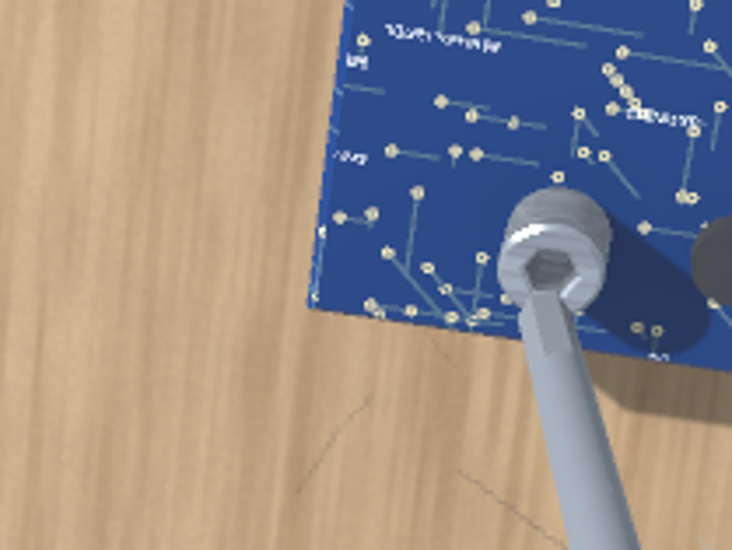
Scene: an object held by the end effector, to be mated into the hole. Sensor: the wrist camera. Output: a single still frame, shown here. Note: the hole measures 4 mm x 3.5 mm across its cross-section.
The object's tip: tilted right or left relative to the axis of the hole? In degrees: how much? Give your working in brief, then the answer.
Tip at (543, 312)
20 mm back along its center line: (580, 455)
If it were straight, that would be at (502, 503)
The difference has a component of 66.6 px right
At about 16.3 px/mm, that's 66.6 / 16.3 = 4.1 mm
Its tail end leans asin(4.1 / 20) = 12° that way, so its tip points left
=> Left, 12 degrees

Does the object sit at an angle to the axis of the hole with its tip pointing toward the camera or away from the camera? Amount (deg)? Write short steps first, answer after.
Tip at (543, 312)
20 mm back along its center line: (580, 455)
If it were straight, that would be at (502, 503)
The difference has a component of 53.2 px toward the camera
At about 13.84 px/mm, that's 53.2 / 13.84 = 3.8 mm
Its tail end leans asin(3.8 / 20) = 11° that way, so its tip points away from the camera
=> Away, 11 degrees

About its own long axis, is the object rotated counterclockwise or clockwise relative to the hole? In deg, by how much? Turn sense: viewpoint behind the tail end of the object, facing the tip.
Counterclockwise, 11 degrees
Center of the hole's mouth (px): (550, 273)
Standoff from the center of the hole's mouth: 5.6 mm
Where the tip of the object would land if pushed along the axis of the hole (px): (553, 268)
